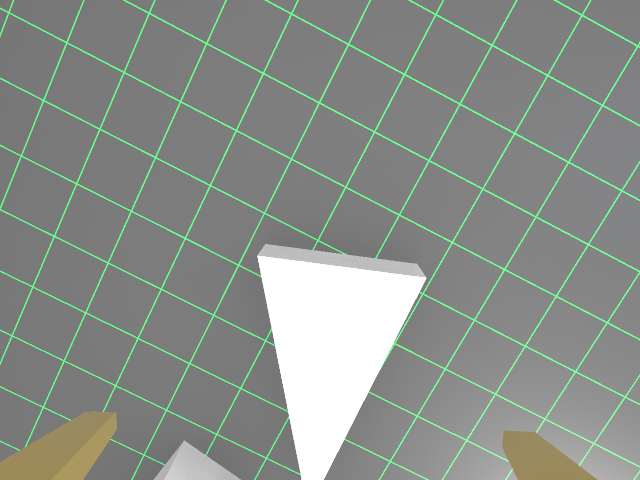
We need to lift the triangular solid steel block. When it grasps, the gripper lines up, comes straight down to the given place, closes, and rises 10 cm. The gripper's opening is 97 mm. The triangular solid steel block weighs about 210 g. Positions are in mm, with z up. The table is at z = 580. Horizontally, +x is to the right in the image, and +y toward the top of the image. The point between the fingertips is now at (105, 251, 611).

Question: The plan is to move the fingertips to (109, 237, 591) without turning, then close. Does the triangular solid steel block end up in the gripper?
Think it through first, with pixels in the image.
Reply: Open fingertips: (160, 428) and (493, 443)
Their height above the table: 11 mm
Way in: clear.
The fingers overlap it by 5 mm from their tips.
Width at the pads: 14 mm
Once gripped, the pads press on it about 15° from head-on.
Weight: about 210 g
Center of mass: (330, 341), 28 mm horizontally from the middle of where it's gripped
The pads can hold that.
Answer: Yes.

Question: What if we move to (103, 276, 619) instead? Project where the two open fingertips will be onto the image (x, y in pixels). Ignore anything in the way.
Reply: (86, 333) and (511, 351)
